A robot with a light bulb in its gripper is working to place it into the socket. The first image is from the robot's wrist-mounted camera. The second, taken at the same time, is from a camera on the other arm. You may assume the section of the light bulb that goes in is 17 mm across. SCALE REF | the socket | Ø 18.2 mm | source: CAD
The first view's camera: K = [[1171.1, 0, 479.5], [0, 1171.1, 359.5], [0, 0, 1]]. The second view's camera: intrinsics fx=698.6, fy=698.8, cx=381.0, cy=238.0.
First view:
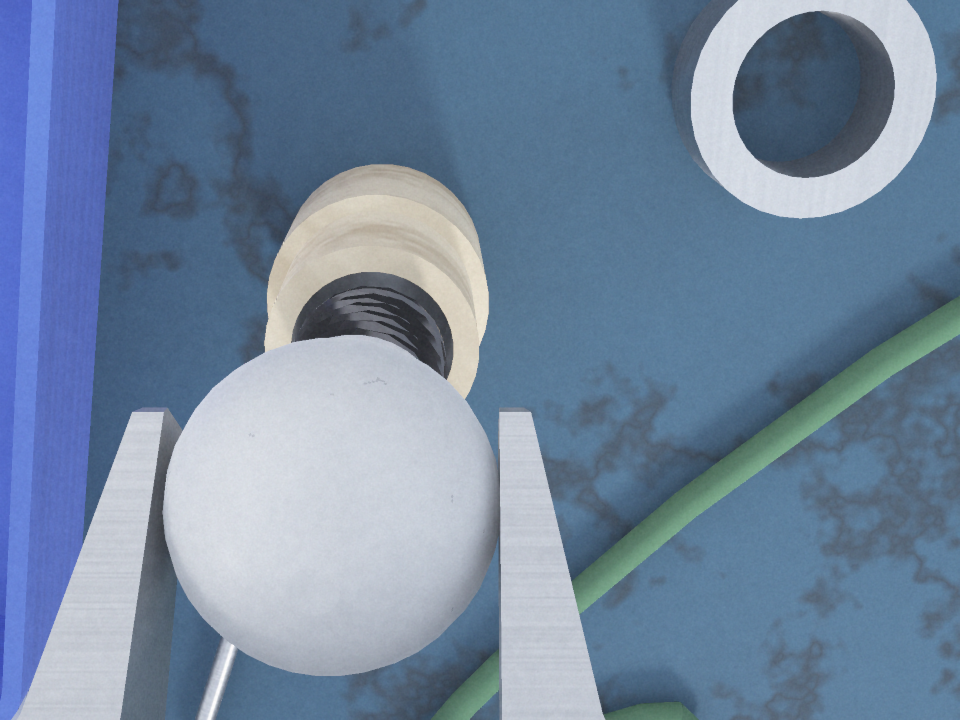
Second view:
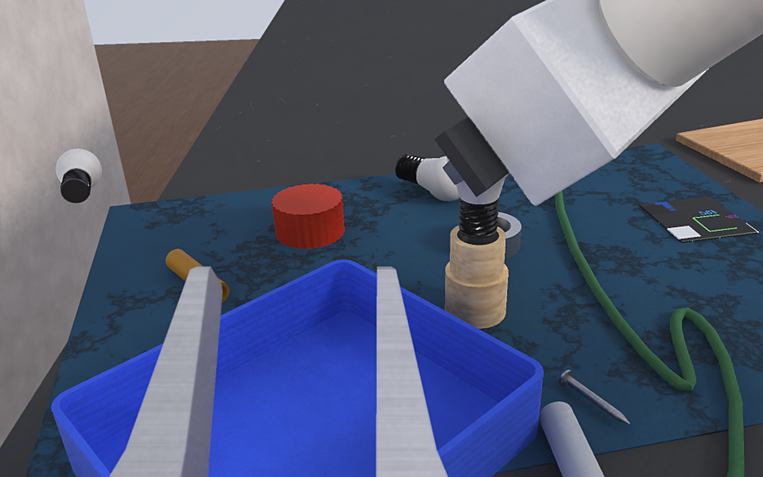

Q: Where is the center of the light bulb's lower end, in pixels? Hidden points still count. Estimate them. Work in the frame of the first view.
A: (371, 357)
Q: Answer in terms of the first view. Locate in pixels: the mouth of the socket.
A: (372, 350)
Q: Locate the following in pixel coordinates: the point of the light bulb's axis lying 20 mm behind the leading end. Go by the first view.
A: (353, 431)
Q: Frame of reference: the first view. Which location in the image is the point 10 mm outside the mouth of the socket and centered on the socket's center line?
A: (368, 381)
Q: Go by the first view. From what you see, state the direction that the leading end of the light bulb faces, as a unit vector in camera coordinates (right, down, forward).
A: [0.00, -0.35, 0.94]
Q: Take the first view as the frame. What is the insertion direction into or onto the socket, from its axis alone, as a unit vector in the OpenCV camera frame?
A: [-0.05, -0.33, 0.94]
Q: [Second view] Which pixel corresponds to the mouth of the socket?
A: (477, 234)
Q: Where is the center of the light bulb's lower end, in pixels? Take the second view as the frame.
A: (477, 229)
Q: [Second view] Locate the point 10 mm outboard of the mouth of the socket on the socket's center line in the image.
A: (478, 214)
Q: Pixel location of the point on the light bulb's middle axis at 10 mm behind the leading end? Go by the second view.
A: (478, 209)
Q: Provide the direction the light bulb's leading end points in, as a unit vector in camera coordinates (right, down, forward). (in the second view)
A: [0.05, 0.85, 0.53]
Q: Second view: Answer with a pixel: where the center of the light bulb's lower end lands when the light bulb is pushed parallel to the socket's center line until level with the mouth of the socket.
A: (477, 234)
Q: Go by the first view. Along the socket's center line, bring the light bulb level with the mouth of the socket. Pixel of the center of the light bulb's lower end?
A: (372, 349)
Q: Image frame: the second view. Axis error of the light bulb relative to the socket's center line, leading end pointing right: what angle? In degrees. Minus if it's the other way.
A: 0
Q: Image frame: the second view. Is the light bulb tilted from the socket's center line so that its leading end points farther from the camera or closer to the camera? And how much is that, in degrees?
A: 3 degrees farther
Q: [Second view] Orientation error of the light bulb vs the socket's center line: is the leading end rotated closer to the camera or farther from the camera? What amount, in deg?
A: 3 degrees farther
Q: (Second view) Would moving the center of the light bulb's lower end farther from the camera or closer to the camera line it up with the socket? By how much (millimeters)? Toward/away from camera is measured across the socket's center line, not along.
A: 0 mm
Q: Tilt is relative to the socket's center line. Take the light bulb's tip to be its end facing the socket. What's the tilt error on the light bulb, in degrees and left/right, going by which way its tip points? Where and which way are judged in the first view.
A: 2° right
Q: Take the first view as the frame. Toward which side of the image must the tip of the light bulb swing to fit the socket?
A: Left
